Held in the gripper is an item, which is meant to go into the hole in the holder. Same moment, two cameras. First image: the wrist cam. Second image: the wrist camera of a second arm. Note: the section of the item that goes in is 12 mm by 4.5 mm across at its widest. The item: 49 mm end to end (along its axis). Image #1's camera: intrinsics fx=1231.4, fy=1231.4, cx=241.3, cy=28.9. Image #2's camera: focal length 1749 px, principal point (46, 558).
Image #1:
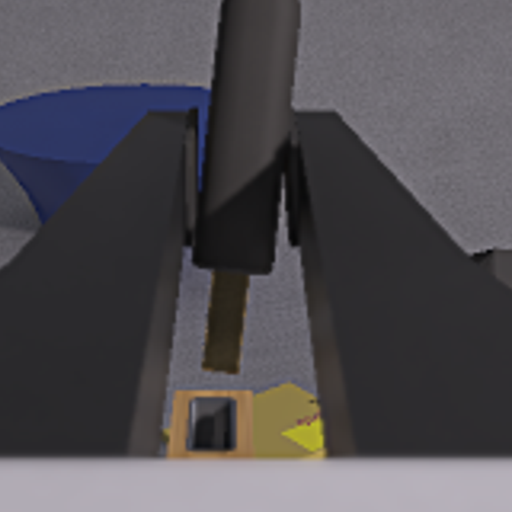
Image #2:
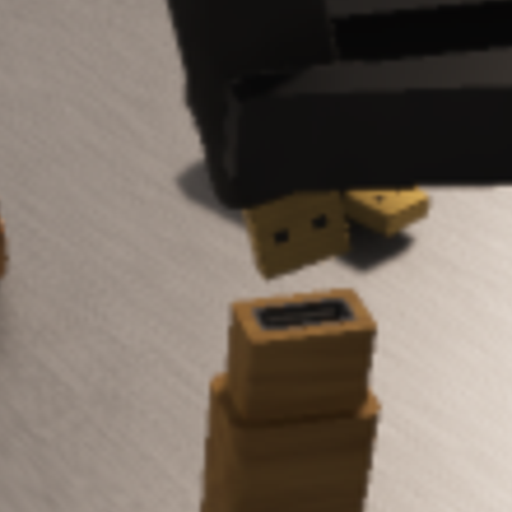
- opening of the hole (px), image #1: (212, 423)
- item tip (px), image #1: (220, 363)
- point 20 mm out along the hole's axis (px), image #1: (211, 269)
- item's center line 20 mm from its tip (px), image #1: (238, 199)
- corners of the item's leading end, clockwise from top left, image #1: (202, 352), (238, 356), (239, 375), (201, 371)
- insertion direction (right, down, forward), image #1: [0.00, 0.98, 0.18]
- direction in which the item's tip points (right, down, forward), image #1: [-0.11, 0.99, -0.08]
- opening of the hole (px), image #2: (303, 314)
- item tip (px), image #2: (303, 260)
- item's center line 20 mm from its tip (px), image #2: (273, 122)
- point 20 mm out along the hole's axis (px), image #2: (319, 180)
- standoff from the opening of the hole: 0.77 cm
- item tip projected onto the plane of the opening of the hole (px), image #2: (297, 310)
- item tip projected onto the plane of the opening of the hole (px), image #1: (220, 421)

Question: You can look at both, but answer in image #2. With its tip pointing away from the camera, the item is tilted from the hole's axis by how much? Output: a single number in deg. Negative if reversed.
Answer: 0

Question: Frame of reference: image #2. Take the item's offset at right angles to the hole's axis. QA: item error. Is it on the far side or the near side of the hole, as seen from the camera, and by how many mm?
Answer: Far side, 0.8 mm

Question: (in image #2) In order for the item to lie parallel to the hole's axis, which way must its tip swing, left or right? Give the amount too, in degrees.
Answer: left, 16 degrees

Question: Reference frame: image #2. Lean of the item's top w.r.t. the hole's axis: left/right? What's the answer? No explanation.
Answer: left

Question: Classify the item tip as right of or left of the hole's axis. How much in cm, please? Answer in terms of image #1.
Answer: right, 0.10 cm
